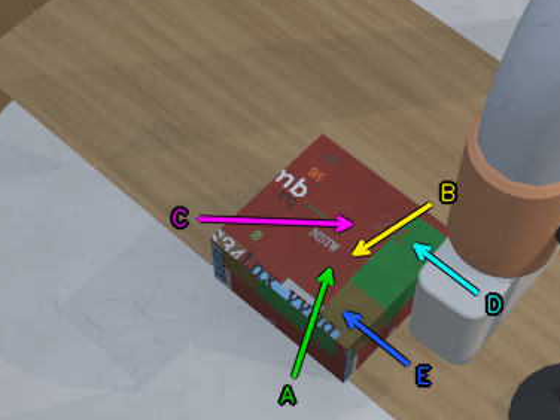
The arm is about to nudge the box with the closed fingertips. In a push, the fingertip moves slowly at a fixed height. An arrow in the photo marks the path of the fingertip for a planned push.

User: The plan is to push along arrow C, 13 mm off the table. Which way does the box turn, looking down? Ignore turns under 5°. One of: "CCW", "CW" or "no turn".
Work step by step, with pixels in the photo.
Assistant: The push goes from (200, 218) to (350, 224).
In the photo, it goes mostly right.
The center of mass is at (333, 256). Projected to the push's height, it's at (332, 265).
The push's line passes above the center of mass.
Pushing right, above the center of mass, turns it clockwise.
Answer: CW
